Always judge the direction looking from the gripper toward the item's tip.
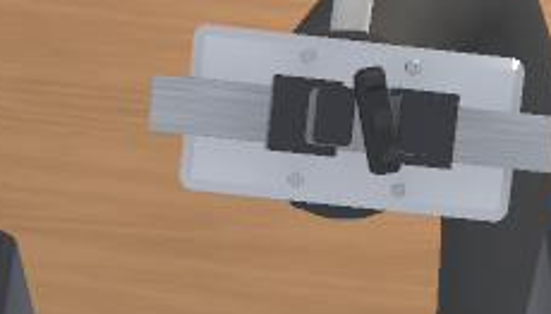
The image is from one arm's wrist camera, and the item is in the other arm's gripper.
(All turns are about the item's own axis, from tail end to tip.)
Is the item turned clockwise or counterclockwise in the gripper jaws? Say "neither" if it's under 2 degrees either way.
clockwise
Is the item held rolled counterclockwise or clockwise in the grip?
clockwise
